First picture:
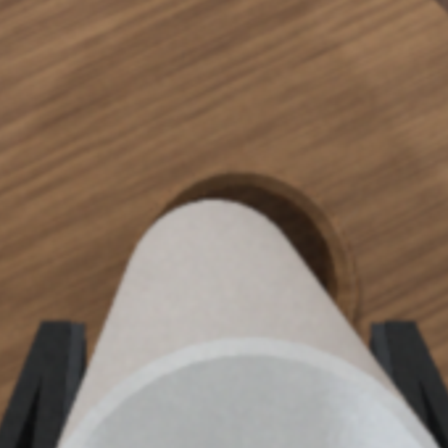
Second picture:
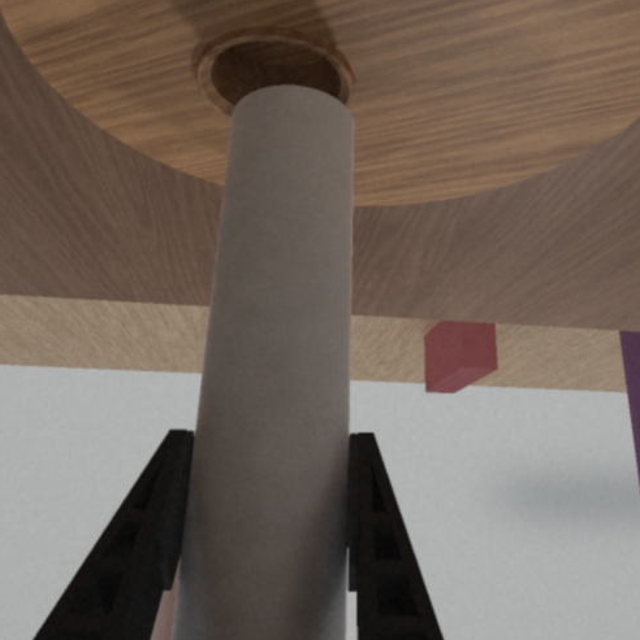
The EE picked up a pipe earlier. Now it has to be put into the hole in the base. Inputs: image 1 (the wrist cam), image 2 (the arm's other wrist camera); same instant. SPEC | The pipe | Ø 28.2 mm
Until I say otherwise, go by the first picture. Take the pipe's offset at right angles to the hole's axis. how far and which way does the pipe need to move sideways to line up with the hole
5 mm right
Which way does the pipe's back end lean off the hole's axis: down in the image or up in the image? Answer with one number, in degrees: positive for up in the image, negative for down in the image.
-4
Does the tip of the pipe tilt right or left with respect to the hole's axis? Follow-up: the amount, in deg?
0°
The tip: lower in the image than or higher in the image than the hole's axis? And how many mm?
lower, 1 mm
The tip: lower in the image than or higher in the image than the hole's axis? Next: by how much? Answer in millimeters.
lower, 1 mm
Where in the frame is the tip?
(214, 297)
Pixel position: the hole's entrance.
(242, 286)
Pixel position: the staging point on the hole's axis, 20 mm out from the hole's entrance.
(248, 293)
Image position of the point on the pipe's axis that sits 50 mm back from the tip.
(221, 356)
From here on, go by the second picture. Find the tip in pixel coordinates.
(293, 125)
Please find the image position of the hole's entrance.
(275, 89)
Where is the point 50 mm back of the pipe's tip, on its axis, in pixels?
(280, 331)
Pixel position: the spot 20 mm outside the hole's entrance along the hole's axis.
(270, 163)
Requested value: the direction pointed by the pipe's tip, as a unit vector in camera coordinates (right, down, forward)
[0.01, -0.90, 0.43]
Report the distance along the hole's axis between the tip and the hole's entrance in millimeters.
10 mm
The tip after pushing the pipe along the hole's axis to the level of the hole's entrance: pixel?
(296, 87)
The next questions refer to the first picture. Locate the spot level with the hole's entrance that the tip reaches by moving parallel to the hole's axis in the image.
(212, 293)
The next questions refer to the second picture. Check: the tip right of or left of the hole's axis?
right
